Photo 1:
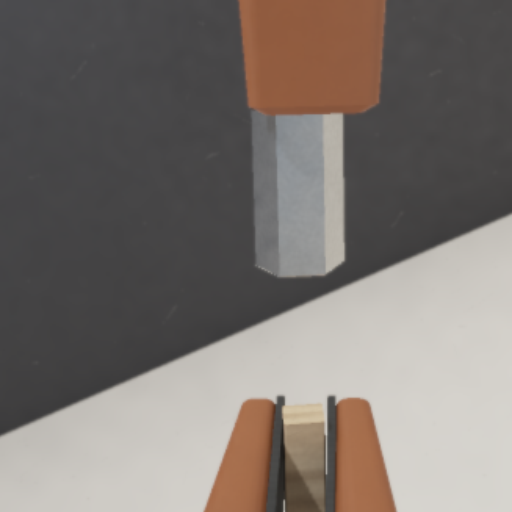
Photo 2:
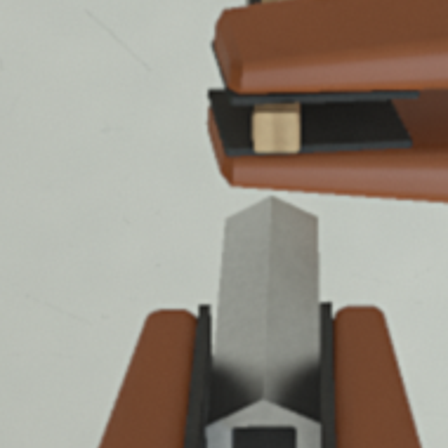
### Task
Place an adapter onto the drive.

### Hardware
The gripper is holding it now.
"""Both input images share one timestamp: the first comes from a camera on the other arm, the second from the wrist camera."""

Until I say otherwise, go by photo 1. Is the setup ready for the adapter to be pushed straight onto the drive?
Yes. It's lined up and straight, so slide it straight on.
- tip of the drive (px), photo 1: (303, 413)
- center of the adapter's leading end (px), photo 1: (300, 264)
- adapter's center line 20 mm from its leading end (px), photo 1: (297, 135)
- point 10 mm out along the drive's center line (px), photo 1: (302, 354)
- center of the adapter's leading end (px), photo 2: (272, 238)
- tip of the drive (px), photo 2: (276, 132)
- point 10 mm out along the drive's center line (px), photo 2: (274, 173)
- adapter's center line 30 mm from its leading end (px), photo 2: (265, 409)
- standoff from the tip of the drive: 24.6 mm
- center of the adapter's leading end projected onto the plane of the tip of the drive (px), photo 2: (276, 132)
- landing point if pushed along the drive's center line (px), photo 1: (303, 413)
